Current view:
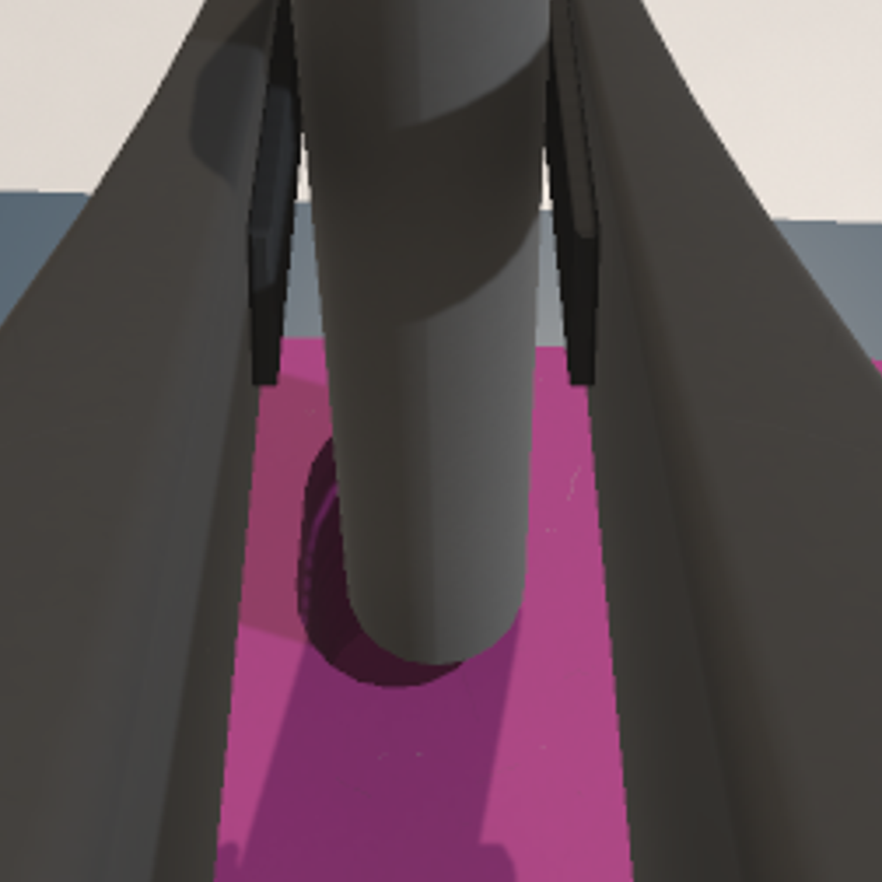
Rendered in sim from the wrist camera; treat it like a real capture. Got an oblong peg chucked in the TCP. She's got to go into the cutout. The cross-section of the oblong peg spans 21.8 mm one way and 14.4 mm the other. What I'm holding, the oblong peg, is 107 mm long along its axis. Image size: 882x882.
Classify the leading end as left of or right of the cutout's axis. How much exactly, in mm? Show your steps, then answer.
Leading end at (435, 528), cutout at (399, 540)
Gap along the axis ≈ 2.7 mm
Pushed straight in, it lands at (435, 543)
Its miss has a component of 36.5 px right
Scale that way ≈ 12.13 px/mm
Offset = 36.5 / 12.13 = 3.0 mm
=> right, 3.0 mm
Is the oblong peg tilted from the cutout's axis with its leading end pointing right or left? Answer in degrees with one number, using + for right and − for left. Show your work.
Leading end at (435, 528)
50 mm back along its center line: (426, 168)
If it were straight, that would be at (439, 169)
The difference has a component of 12.6 px left
At about 15.57 px/mm, that's 12.6 / 15.57 = 0.8 mm
Its top leans asin(0.8 / 50) = 1° that way, so its leading end points right
=> 1
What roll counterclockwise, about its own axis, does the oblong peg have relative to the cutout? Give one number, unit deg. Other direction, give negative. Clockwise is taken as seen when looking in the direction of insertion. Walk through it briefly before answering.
Across its leading end, its midline runs from (347, 529) to (524, 527)
Matched to the cutout, that would run from (347, 525) to (524, 531)
So it's rolled about 3° counterclockwise
=> 3
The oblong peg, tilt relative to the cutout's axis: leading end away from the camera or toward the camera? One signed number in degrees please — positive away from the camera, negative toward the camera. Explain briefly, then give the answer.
If it were straight, the oblong peg would be seen about 25° from end-on
It's seen about 26° from end-on
Its top leans 26 - 25 = 1° away from the camera, so its leading end points toward the camera
=> -1
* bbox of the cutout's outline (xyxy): [296, 408, 498, 686]
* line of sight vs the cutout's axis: 25 degrees
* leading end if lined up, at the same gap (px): (398, 525)
